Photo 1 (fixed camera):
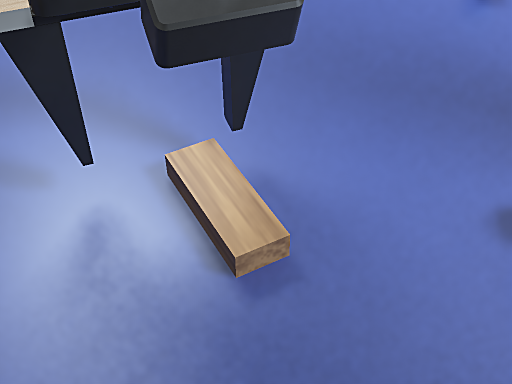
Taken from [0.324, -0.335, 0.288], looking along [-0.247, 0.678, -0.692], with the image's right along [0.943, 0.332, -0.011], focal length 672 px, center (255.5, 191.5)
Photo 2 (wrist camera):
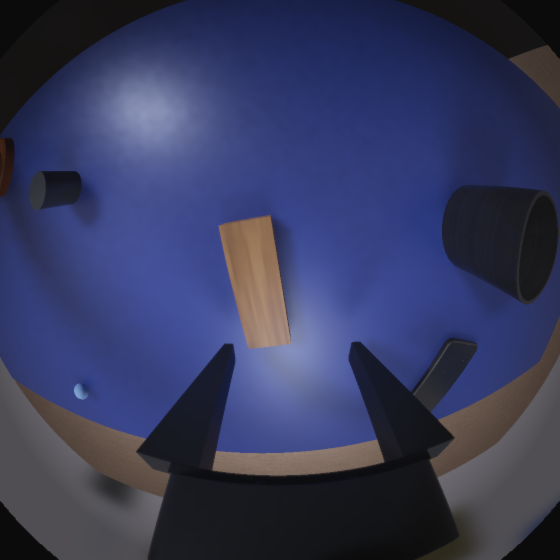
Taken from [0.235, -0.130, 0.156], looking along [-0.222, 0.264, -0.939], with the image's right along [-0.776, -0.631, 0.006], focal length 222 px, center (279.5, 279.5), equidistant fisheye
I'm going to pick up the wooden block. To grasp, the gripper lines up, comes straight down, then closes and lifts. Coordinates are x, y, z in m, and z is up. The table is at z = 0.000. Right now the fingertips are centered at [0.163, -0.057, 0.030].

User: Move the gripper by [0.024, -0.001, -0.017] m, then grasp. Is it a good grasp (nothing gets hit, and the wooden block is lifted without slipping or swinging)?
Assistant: Yes

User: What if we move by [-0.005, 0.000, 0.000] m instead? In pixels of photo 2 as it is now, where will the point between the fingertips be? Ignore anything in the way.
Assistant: [298, 356]

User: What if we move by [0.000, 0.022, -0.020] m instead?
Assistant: [274, 354]
